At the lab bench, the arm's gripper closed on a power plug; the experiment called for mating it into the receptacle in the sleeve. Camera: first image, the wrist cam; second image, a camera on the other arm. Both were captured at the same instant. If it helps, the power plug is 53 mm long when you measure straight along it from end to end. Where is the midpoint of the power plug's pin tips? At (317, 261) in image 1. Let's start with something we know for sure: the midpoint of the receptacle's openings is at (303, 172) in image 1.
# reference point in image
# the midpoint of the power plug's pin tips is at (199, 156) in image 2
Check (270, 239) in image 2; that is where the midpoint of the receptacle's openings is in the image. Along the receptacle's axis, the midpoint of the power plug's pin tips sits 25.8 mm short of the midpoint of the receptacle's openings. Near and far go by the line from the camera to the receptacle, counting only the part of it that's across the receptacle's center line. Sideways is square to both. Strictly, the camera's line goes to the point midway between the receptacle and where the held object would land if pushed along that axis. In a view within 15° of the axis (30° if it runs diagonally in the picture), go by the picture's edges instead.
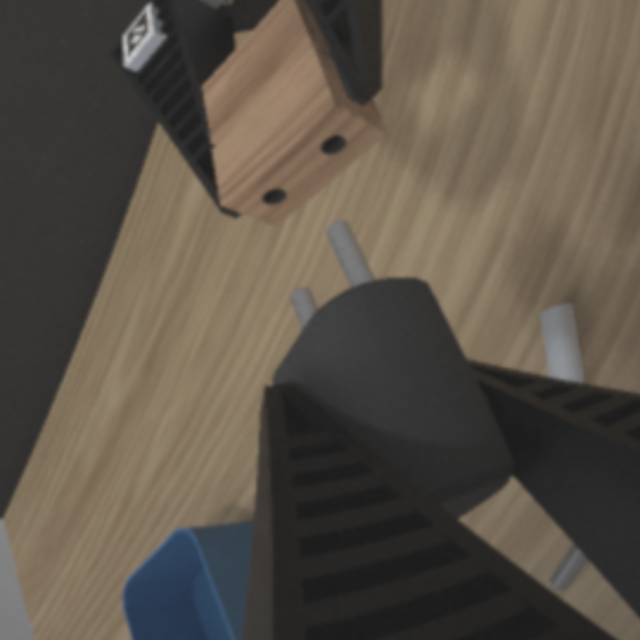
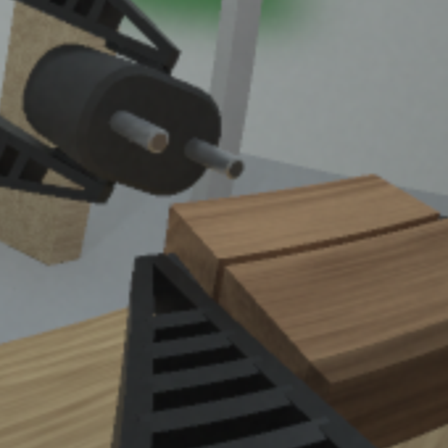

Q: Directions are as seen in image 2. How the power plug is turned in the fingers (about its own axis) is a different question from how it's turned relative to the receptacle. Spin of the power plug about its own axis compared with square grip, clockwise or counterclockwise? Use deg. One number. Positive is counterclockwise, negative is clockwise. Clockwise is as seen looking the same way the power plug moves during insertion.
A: -2

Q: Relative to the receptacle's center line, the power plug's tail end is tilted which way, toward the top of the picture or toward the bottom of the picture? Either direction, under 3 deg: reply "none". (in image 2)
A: Down

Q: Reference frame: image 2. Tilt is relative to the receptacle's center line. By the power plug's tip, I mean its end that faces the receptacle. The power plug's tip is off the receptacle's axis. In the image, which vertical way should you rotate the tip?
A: Down

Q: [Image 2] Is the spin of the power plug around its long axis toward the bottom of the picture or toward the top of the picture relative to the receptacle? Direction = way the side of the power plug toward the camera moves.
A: Up

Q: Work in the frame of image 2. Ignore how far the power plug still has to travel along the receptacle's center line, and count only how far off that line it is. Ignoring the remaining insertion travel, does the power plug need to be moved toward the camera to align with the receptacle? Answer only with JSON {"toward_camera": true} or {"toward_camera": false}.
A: {"toward_camera": false}

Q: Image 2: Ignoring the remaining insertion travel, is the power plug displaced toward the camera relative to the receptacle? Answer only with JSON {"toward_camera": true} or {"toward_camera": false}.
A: {"toward_camera": true}

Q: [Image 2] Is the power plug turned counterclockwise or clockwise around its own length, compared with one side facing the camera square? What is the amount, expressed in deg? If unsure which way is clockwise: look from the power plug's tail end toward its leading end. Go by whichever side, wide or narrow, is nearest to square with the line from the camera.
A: Clockwise, 5 deg

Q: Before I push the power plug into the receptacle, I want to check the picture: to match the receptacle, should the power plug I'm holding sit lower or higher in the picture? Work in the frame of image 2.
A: lower

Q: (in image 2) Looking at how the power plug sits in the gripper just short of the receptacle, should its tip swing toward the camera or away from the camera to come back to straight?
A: Its tip should swing 3° toward the camera.

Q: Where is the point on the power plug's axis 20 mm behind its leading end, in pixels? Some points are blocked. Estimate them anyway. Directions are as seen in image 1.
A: (354, 350)

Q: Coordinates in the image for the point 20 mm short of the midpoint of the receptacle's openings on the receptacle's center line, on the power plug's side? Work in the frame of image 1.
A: (322, 247)

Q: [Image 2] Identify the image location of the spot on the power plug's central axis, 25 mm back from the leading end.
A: (137, 125)

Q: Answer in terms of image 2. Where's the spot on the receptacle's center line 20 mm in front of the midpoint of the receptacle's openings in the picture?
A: (218, 192)

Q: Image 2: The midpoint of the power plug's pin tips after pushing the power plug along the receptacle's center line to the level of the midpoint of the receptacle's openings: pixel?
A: (264, 212)

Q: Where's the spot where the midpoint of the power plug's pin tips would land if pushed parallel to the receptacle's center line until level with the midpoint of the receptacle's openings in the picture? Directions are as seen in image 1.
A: (293, 159)
